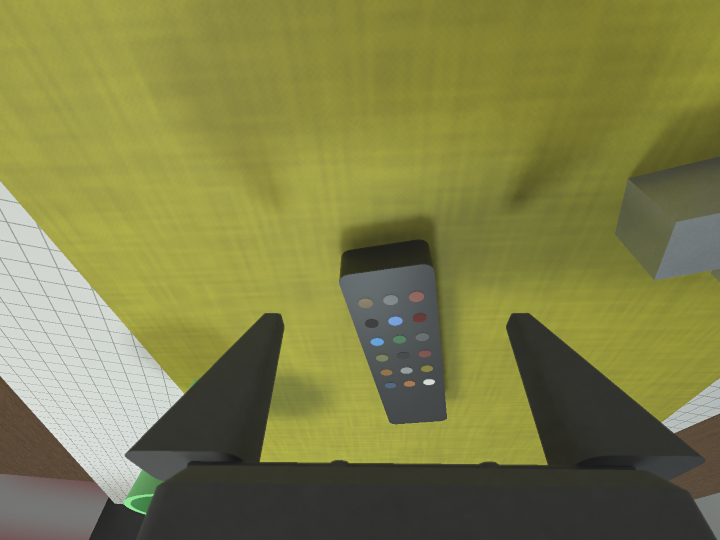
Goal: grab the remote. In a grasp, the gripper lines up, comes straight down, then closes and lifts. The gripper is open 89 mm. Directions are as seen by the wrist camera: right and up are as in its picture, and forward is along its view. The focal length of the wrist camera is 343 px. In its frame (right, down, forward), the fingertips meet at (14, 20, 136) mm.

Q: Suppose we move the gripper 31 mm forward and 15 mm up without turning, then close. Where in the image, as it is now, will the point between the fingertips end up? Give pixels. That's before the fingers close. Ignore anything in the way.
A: (388, 280)

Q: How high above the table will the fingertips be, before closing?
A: 6 mm

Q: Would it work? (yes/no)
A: yes

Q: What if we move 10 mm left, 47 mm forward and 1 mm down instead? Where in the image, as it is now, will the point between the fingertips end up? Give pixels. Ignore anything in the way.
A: (366, 309)

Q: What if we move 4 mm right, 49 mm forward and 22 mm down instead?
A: (392, 348)
